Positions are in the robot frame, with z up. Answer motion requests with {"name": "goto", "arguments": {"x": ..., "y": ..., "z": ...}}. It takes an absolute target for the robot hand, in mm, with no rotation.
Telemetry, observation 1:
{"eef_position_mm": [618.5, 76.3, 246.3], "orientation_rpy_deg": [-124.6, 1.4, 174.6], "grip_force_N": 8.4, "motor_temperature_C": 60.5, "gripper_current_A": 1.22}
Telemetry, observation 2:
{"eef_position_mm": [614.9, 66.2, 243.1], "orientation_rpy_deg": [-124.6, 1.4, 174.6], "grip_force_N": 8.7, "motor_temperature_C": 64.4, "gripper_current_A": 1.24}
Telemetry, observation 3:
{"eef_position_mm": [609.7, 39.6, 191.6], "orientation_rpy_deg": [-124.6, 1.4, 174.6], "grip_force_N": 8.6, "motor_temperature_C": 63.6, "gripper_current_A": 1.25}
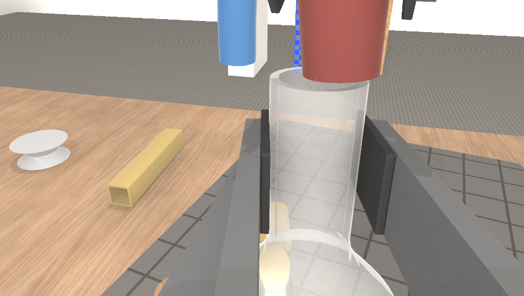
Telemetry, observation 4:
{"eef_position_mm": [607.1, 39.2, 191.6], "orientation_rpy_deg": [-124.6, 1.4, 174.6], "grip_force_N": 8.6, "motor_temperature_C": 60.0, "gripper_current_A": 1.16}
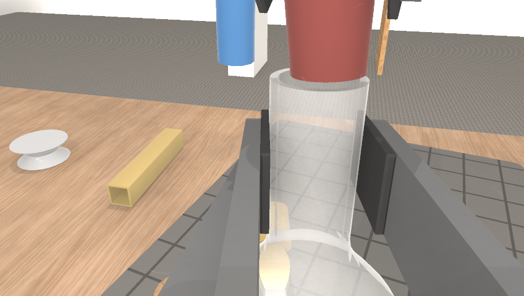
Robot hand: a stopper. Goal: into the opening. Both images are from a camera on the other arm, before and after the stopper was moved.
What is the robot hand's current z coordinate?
191.6

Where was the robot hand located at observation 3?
[609.7, 39.6, 191.6]
